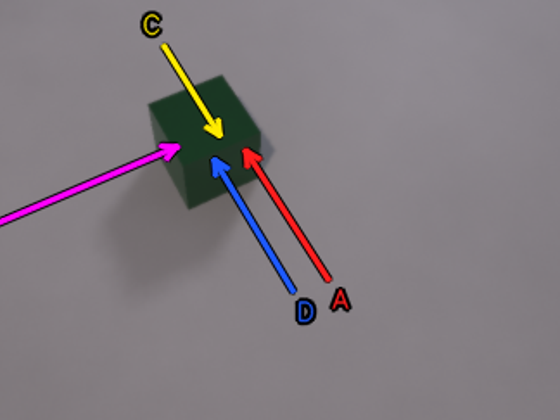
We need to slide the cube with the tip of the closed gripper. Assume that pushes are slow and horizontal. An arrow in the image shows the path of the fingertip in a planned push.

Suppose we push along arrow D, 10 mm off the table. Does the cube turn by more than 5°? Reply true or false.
false

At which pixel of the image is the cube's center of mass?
(205, 142)

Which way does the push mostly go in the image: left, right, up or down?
up

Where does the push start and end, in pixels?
From (293, 291) to (214, 159)
